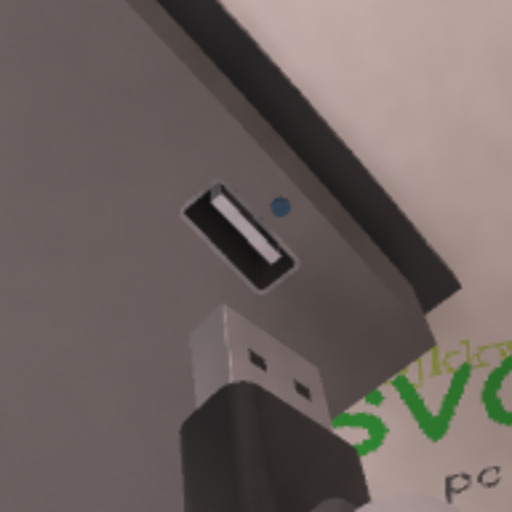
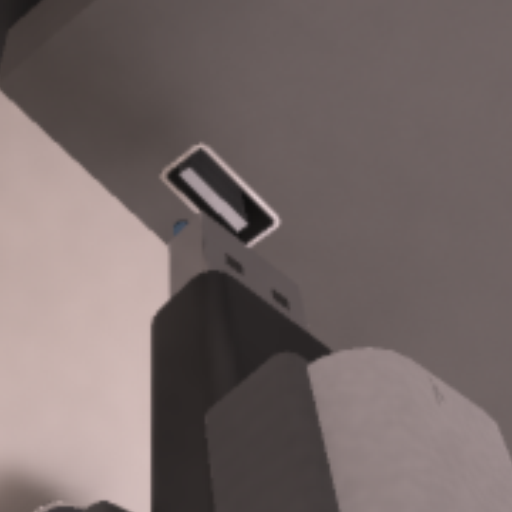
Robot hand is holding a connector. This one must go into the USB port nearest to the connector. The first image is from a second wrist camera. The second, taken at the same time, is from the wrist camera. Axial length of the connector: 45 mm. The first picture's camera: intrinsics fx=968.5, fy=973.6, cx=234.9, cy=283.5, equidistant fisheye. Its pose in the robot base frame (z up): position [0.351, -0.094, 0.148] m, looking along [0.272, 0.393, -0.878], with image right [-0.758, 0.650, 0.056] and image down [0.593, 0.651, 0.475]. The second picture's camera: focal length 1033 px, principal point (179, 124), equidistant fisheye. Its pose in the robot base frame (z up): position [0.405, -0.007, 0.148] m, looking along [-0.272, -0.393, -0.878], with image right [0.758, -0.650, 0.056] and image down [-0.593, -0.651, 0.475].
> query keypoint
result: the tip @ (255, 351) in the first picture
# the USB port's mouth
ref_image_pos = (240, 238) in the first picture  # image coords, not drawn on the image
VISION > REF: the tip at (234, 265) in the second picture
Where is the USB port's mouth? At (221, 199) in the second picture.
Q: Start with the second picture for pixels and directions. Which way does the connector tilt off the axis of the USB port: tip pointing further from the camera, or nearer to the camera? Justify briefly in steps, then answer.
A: Tip at (234, 265)
10 mm back along its center line: (243, 328)
If it were straight, that would be at (246, 337)
The difference has a component of 9.3 px nearer to the camera
At about 9.4 px/mm, that's 9.3 / 9.4 = 1.0 mm
Its back end leans asin(1.0 / 10) = 6° that way, so its tip points further from the camera
Answer: Further
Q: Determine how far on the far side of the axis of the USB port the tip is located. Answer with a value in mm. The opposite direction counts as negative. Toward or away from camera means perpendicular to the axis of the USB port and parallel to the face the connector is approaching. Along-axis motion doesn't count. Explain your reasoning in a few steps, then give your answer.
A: The second picture: tip at (234, 265), USB port at (221, 199)
The first picture: tip at (255, 351), USB port at (240, 238)
Let g be the gap along the axis, d the offset away from the second picture's camera, and s the offset to the right in the second picture
s ≈ 0.2 mm
In the second picture it looks 5.9 mm out along the axis: 0.54 g + 0.84 d = 5.9
In the first picture it looks 10.2 mm out along the axis: 0.44 g - 0.9 d + 0.03 s = 10.2
Solving: g = 16.2 mm, d = -3.4 mm
Answer: -3.4
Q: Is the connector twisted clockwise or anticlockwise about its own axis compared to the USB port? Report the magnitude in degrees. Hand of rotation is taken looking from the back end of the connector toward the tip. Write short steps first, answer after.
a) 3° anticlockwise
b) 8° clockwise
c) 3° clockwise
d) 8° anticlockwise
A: Across its tip, its midline runs from (217, 281) to (251, 248)
Matched to the USB port, that would run from (215, 279) to (254, 250)
So it's rolled about 8° anticlockwise
Answer: d
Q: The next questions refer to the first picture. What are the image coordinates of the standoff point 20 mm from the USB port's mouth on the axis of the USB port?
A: (254, 340)
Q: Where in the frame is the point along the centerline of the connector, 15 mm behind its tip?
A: (275, 468)
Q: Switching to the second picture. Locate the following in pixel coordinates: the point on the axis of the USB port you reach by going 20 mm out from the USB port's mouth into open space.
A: (241, 321)
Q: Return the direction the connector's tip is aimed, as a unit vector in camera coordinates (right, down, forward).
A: [-0.02, -0.39, 0.92]
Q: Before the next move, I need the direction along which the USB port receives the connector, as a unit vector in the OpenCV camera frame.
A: [-0.06, -0.47, 0.88]
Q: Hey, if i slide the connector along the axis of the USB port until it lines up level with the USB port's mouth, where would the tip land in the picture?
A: (218, 170)
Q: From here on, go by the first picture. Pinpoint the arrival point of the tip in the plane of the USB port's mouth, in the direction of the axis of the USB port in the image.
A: (244, 267)
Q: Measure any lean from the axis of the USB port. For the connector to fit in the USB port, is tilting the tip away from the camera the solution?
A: Yes
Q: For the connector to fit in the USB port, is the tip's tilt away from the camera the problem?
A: No
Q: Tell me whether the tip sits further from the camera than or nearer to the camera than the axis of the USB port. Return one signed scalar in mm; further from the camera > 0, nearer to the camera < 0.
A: +3.4
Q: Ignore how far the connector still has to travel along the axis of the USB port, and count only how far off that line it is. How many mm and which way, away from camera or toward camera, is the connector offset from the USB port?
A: 3.4 mm away from the camera.
